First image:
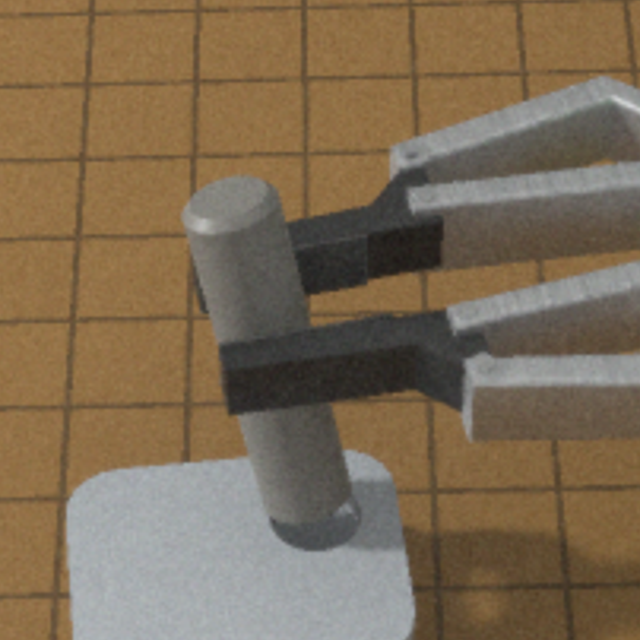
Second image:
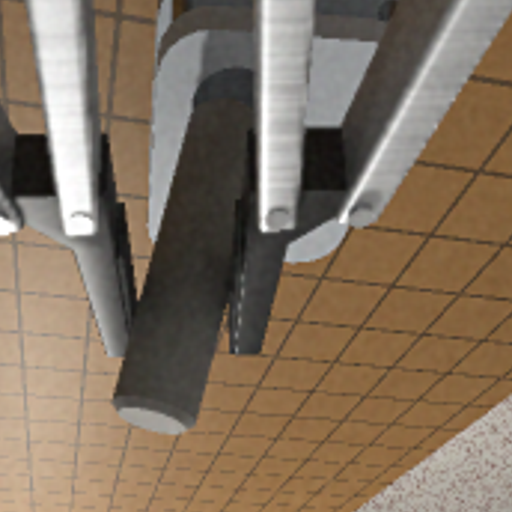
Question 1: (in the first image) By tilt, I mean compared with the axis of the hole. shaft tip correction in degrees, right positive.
-11.0
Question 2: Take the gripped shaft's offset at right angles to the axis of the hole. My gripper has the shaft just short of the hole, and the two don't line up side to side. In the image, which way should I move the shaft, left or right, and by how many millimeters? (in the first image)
Right, 1 mm
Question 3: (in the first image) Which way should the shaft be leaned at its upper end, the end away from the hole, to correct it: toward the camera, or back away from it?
Toward the camera
